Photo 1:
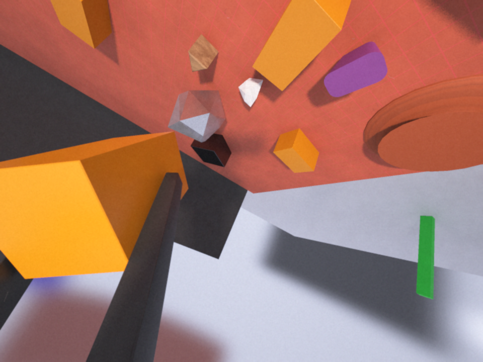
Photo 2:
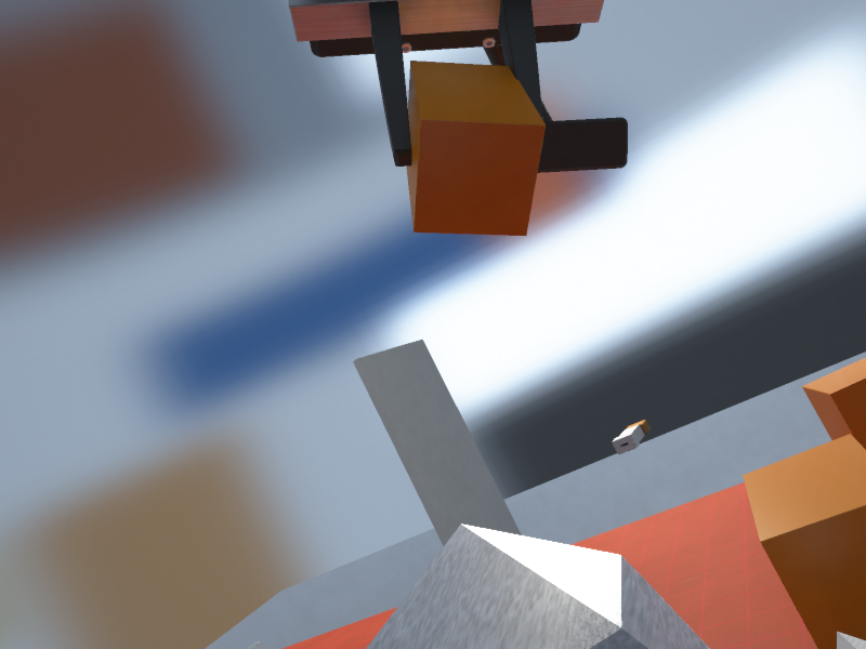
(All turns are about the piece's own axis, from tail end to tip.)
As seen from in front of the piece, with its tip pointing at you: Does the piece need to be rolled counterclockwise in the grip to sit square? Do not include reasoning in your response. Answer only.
Yes
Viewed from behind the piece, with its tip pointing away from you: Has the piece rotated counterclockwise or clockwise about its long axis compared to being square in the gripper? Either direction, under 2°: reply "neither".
Counterclockwise
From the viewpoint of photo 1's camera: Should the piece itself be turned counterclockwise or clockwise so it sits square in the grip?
Clockwise
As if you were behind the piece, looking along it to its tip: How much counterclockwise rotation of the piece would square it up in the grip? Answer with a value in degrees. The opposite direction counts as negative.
-6.8
